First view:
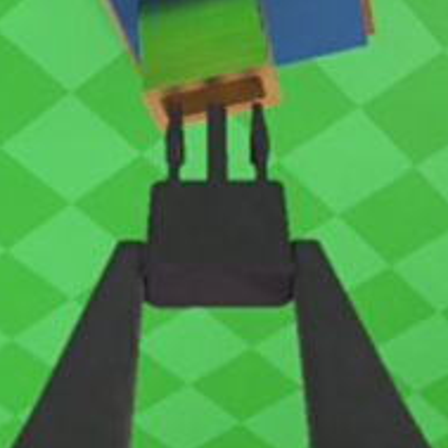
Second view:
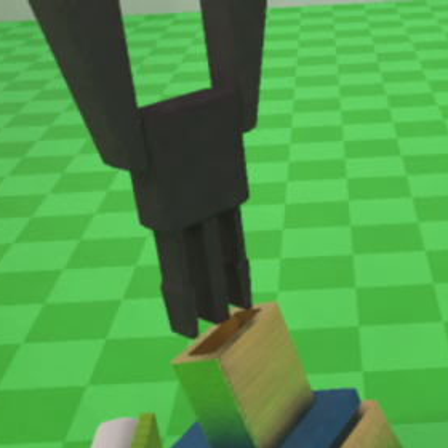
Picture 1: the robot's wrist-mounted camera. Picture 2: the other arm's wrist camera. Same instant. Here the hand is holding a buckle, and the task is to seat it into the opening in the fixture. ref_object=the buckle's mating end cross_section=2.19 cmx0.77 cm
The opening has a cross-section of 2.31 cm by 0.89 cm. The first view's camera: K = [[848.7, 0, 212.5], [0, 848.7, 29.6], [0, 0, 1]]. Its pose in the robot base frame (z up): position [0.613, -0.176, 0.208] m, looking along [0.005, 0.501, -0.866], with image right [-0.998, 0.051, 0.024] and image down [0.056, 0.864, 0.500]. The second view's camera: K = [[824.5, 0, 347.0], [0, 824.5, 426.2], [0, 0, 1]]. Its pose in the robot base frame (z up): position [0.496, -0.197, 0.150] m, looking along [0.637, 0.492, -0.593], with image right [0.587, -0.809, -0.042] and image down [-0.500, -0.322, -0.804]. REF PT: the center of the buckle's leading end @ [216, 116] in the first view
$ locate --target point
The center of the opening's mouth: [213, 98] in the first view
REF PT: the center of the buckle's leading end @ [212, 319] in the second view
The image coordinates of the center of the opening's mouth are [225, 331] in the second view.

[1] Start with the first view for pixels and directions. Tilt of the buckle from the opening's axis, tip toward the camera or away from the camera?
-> away

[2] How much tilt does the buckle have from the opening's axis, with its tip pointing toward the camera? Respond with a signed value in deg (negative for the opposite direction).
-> -16.4

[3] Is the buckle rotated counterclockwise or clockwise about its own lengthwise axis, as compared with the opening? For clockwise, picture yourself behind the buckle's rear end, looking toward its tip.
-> clockwise

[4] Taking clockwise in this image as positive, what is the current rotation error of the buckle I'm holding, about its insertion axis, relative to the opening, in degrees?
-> +14.0°

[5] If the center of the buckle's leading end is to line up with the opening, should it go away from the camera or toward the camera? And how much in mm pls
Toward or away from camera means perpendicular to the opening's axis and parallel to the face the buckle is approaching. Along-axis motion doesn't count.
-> toward, 2.2 mm

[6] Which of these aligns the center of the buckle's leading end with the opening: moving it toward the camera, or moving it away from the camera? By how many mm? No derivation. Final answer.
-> toward, 2.2 mm

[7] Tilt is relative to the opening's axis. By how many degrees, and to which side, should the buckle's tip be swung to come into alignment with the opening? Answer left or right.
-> 4.1 degrees, left

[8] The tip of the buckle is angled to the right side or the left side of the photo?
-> It is angled to the right side.

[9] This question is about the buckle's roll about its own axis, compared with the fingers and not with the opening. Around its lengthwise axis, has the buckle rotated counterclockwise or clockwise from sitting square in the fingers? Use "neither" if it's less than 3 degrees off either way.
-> neither
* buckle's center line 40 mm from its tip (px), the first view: [218, 250]
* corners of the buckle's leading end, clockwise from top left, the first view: [171, 102], [262, 101], [261, 130], [172, 130]
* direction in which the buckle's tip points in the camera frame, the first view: [0.00, -0.52, 0.86]
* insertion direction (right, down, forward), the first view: [-0.10, -0.73, 0.68]
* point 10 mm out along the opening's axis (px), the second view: [209, 293]
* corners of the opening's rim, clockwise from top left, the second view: [184, 356], [235, 311], [264, 307], [214, 353]
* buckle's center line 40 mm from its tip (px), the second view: [187, 148]
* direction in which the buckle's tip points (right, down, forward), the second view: [0.04, 0.82, 0.57]
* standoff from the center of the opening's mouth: 3.5 mm
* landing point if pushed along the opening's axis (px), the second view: [218, 332]
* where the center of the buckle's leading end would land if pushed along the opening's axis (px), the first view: [215, 103]
